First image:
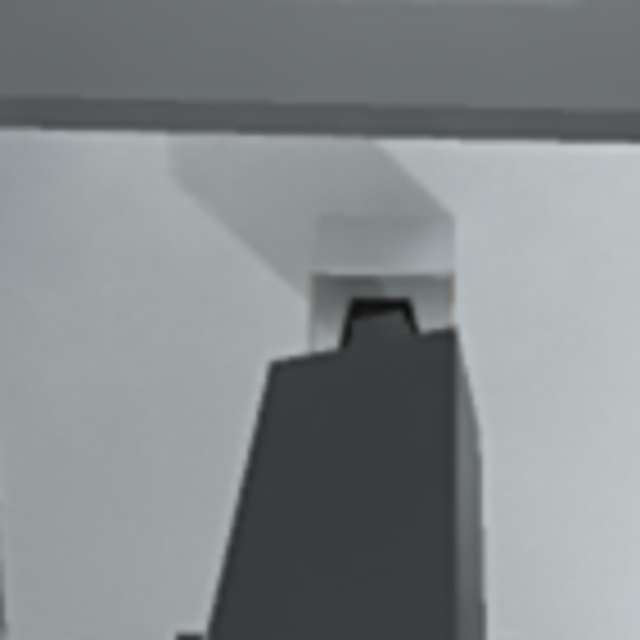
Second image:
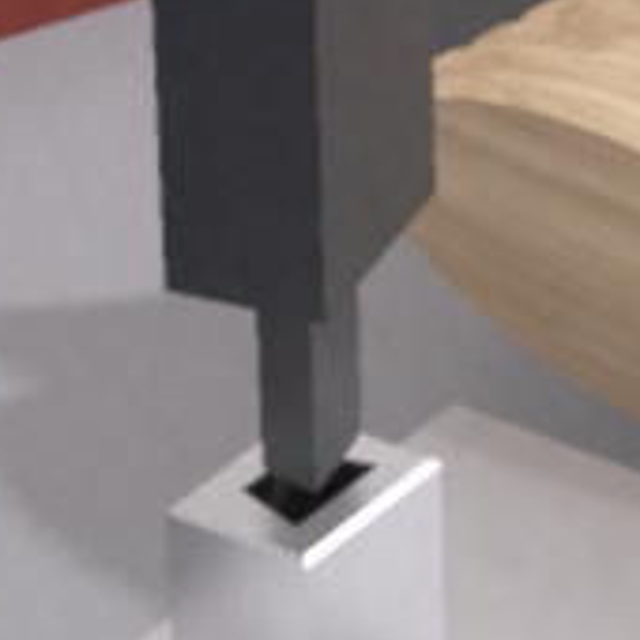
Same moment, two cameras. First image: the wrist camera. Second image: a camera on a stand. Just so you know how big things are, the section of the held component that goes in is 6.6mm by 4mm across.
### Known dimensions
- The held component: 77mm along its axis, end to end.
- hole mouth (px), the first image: (380, 323)
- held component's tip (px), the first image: (382, 332)
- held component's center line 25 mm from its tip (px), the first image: (371, 445)
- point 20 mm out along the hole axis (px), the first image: (372, 410)
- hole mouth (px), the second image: (303, 482)
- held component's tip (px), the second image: (308, 463)
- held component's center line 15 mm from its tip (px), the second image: (301, 244)
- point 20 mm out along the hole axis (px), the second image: (293, 190)
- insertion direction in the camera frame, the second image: [0.05, 0.83, 0.55]
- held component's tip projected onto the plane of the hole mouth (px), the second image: (309, 482)
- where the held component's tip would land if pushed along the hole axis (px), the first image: (382, 327)
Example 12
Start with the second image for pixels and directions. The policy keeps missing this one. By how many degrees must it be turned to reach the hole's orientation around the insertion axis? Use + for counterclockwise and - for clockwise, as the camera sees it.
-13°
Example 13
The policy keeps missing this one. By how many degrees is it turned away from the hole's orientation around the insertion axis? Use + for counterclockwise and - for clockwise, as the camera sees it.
13°
